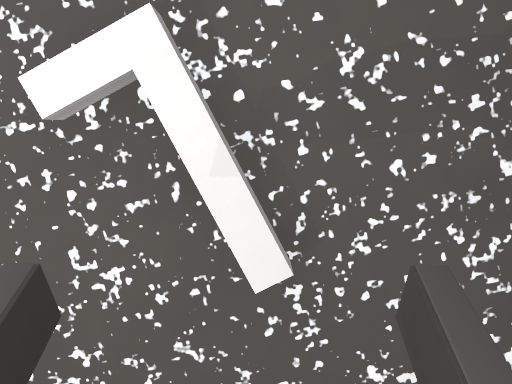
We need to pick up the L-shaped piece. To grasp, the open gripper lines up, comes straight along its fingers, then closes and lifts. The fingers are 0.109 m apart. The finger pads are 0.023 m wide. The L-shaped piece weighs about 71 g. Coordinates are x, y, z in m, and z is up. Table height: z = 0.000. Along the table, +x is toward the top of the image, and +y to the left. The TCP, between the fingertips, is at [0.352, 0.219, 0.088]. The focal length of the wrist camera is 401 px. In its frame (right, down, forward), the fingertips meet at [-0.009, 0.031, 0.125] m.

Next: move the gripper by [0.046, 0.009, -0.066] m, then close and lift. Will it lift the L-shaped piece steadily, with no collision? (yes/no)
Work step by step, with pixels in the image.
Open fingertips: [97, 136] and [336, 136]
Their height above the table: 0.022 m
Way in: clear.
The fingers overlap it by 0.003 m from their tips.
They meet a corner or a slope.
That's too steep for friction to hold.
Answer: no
